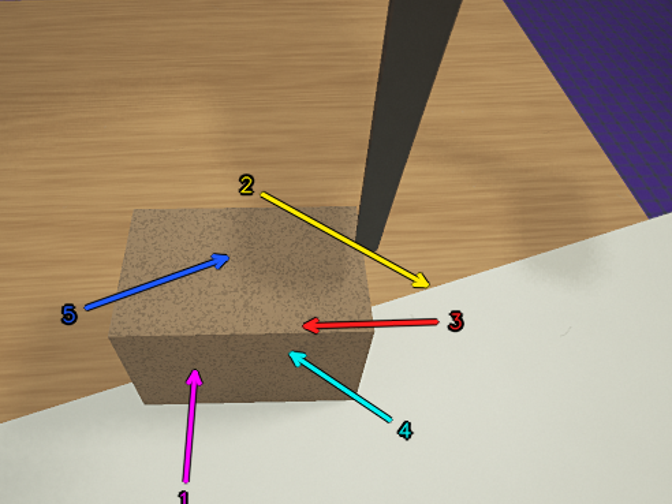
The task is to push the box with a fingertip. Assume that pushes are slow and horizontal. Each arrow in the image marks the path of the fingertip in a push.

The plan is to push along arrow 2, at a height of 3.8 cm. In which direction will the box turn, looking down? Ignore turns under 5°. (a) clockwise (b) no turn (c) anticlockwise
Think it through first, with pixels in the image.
The push goes from [262, 194] to [426, 284].
In the image, it goes mostly right.
The center of mass is at [247, 307]. Projected to the push's height, it's at [246, 294].
The push's line passes above the center of mass.
Pushing right, above the center of mass, turns it clockwise.
Answer: a
